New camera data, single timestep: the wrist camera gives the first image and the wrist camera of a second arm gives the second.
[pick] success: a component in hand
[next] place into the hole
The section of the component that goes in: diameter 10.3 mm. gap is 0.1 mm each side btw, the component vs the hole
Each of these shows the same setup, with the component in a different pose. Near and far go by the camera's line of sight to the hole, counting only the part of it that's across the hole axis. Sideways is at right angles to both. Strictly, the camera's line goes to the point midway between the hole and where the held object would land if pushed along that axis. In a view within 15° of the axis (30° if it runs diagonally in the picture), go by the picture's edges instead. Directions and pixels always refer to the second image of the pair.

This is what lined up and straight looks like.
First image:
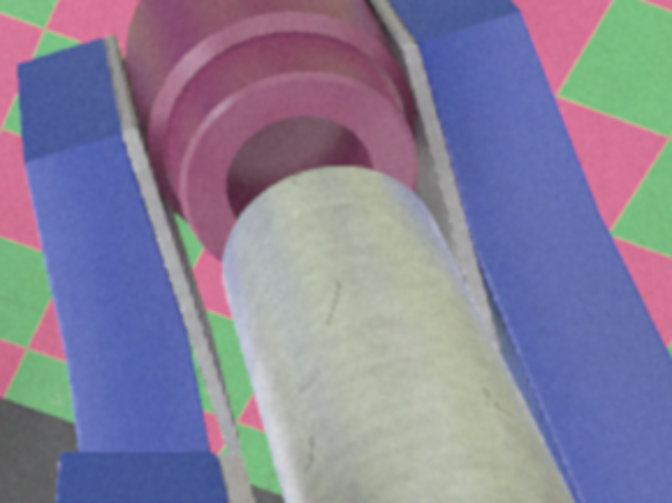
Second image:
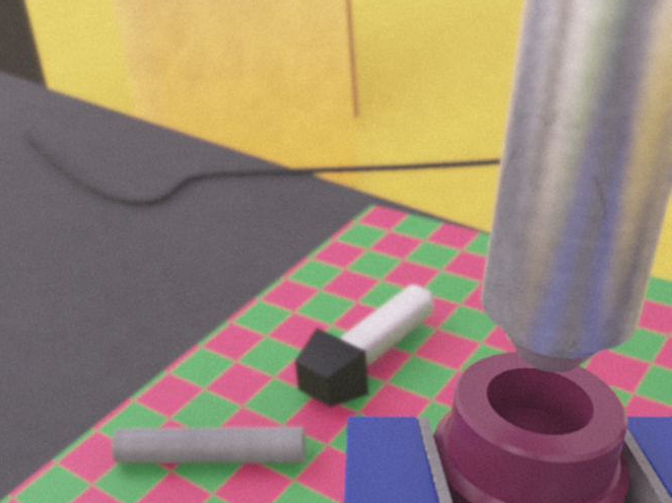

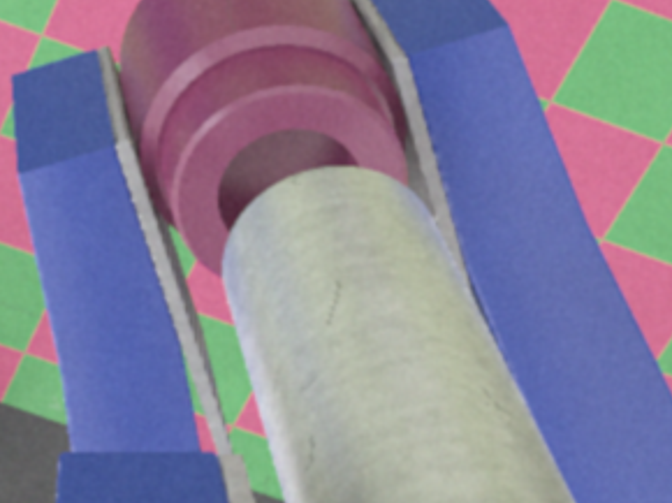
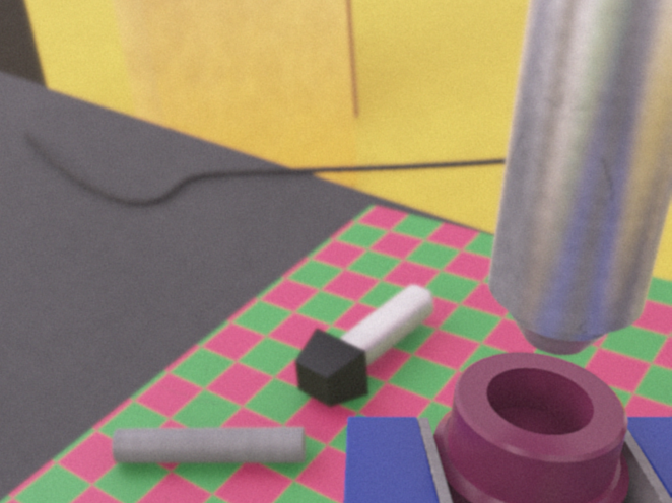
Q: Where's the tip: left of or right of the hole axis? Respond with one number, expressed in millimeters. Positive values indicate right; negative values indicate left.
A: +0.3
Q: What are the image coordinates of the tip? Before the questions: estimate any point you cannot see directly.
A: (555, 336)
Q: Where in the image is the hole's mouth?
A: (539, 399)
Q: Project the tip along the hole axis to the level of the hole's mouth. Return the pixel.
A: (544, 391)
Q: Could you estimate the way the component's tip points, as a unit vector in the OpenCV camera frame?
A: [0.00, 0.87, 0.49]

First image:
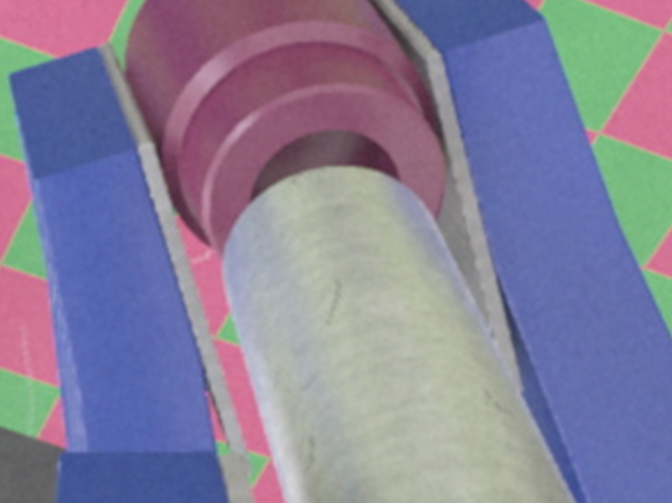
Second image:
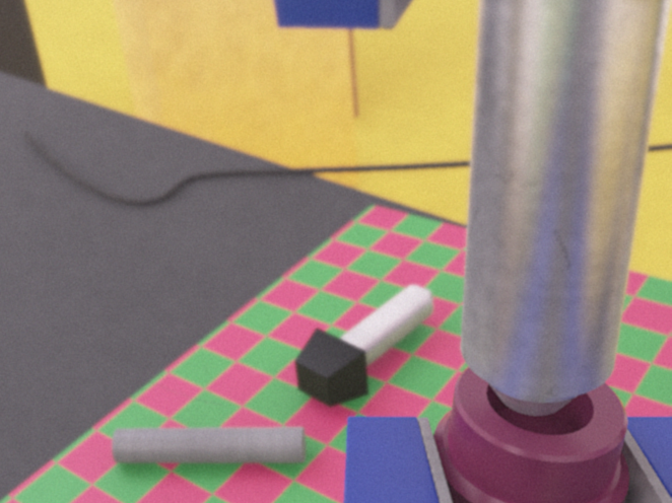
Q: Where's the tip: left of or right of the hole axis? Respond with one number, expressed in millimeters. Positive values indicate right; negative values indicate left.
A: -0.8
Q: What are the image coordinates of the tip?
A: (531, 395)
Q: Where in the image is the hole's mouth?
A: (539, 399)
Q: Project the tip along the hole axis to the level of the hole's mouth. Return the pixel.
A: (529, 405)
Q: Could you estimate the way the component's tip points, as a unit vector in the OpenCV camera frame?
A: [0.06, 0.88, 0.47]

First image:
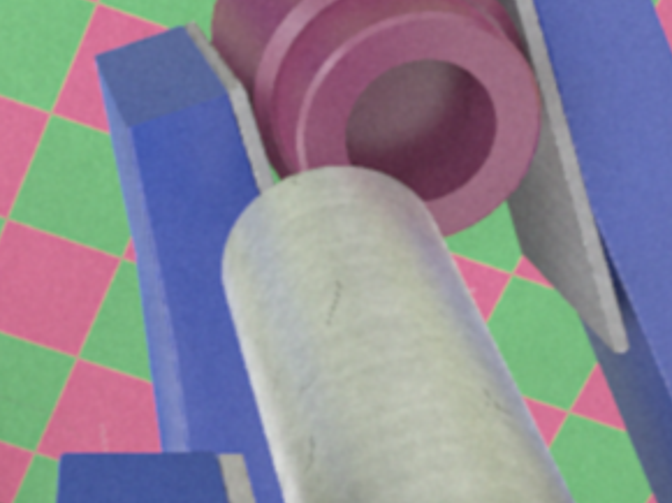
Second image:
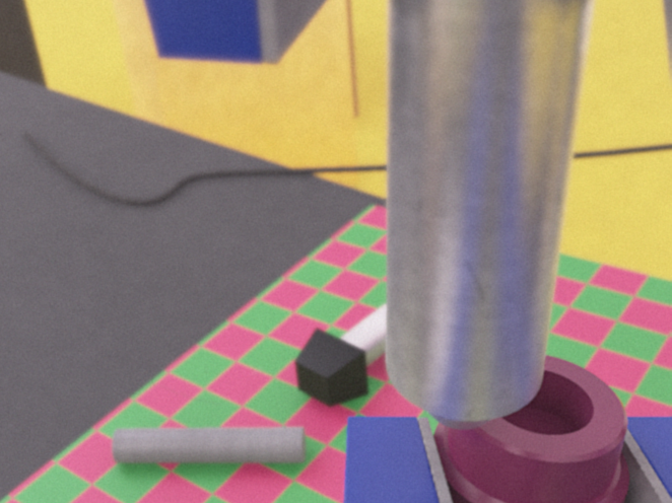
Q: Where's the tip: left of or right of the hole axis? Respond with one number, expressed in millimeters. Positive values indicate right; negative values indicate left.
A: -7.3
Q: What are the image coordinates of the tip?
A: (459, 406)
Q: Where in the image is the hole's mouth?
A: (539, 399)
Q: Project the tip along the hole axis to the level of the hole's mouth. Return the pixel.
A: (458, 420)
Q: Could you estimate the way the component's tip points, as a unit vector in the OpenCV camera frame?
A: [0.07, 0.83, 0.56]

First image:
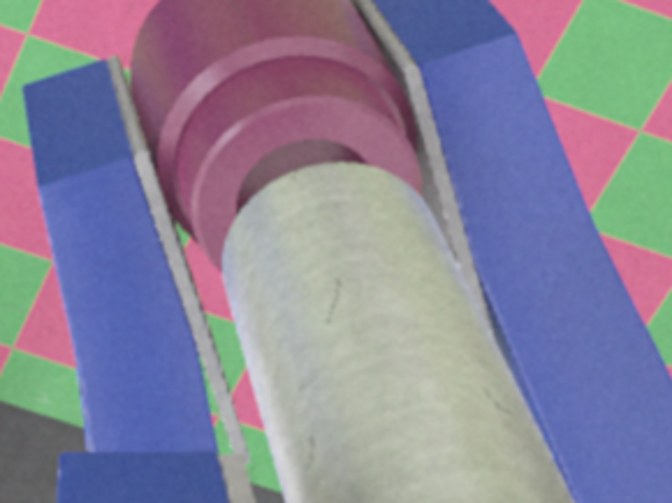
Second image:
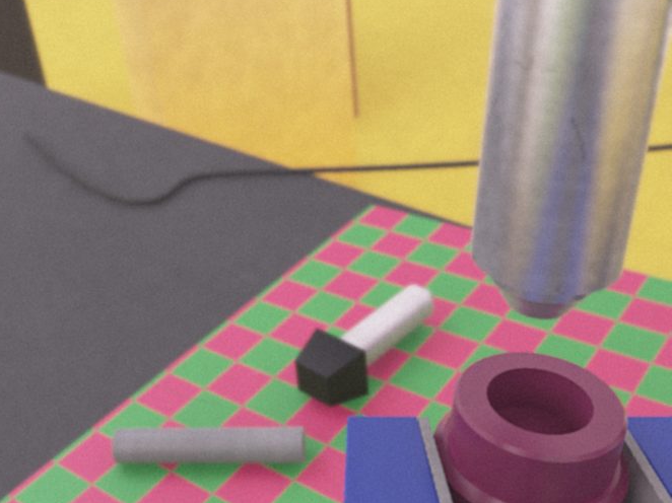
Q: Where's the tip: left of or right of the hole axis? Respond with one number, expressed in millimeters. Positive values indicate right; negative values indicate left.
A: -1.9
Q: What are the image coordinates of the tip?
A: (538, 302)
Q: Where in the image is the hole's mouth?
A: (539, 399)
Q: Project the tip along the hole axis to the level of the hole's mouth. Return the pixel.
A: (524, 374)
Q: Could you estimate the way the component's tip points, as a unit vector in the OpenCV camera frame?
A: [0.02, 0.87, 0.48]

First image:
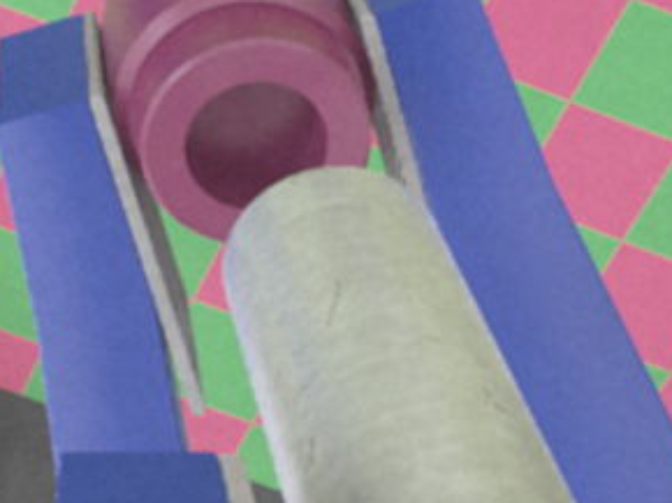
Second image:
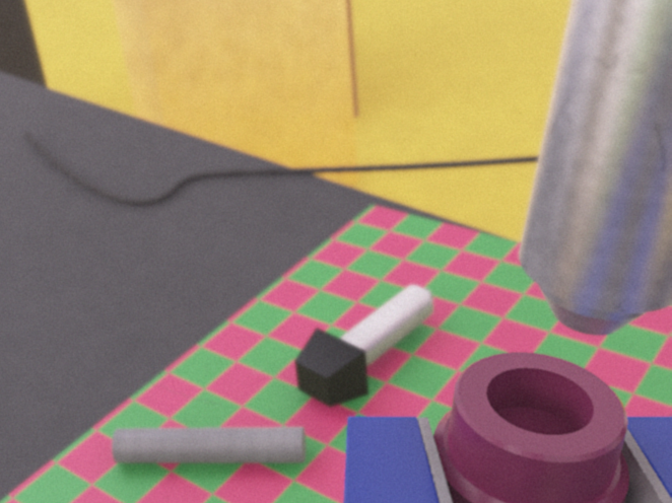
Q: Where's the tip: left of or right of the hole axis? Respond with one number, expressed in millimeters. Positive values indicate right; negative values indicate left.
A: +2.7
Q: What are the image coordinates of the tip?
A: (586, 315)
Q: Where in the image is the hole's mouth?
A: (539, 399)
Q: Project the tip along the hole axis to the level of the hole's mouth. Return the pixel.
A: (566, 407)
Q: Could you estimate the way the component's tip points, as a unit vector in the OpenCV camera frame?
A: [-0.03, 0.86, 0.51]
